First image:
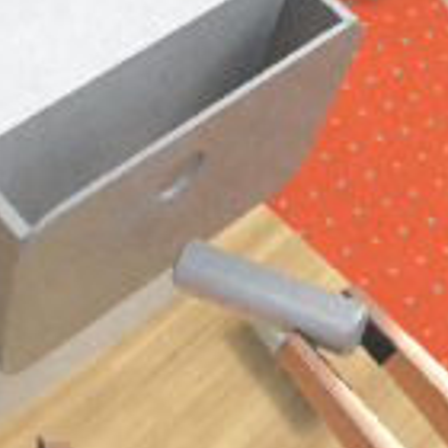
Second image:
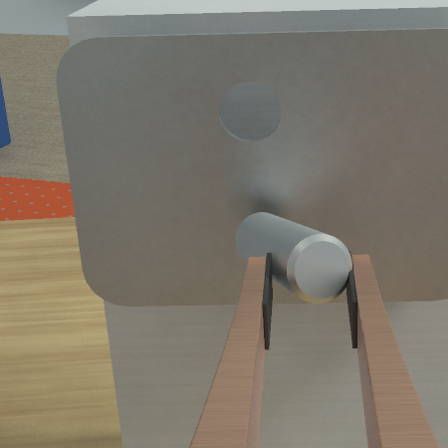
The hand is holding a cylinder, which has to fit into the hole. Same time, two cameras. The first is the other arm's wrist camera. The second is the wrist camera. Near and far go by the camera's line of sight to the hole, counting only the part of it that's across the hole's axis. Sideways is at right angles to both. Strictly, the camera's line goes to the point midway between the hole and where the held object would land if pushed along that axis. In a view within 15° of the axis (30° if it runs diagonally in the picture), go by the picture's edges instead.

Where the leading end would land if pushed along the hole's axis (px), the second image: (261, 224)
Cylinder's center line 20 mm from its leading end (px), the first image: (264, 295)
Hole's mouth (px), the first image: (179, 175)
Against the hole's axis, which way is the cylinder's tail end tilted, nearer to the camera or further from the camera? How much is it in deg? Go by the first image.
7° nearer
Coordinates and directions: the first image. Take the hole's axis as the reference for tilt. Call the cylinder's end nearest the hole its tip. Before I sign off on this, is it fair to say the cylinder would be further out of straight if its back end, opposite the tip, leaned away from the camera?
No
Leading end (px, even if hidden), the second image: (260, 238)
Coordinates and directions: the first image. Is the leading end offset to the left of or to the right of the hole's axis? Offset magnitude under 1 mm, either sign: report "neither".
Left
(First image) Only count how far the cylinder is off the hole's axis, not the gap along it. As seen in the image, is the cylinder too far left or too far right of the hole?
Too far left
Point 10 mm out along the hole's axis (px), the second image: (246, 125)
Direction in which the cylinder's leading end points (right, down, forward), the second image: [-0.30, -0.02, 0.95]
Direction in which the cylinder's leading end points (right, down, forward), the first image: [-0.80, -0.35, 0.49]
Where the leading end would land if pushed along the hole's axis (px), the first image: (161, 240)
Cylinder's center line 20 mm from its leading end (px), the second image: (285, 251)
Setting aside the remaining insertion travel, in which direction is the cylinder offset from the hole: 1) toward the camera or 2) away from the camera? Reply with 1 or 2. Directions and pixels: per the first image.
2
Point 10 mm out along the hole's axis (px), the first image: (213, 210)
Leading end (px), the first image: (182, 263)
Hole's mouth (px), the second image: (249, 112)
